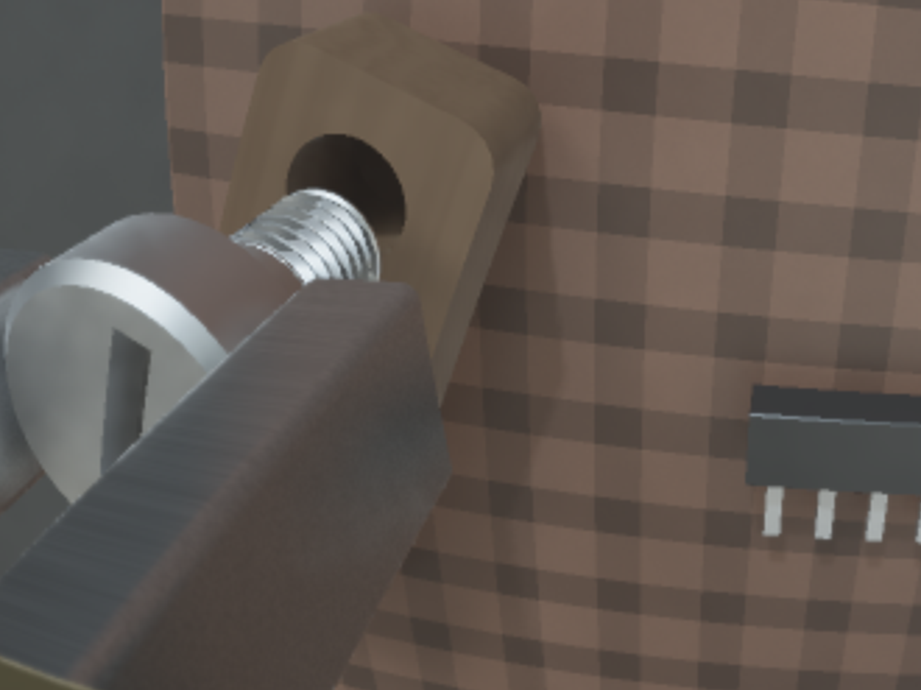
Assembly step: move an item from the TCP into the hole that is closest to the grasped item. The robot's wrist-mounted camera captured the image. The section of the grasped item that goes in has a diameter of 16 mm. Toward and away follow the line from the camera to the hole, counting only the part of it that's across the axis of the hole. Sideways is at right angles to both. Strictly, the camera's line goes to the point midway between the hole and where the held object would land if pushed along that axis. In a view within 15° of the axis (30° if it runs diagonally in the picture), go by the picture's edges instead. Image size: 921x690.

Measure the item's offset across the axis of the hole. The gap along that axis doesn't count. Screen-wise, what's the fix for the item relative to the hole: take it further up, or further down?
Take it further up on the screen.
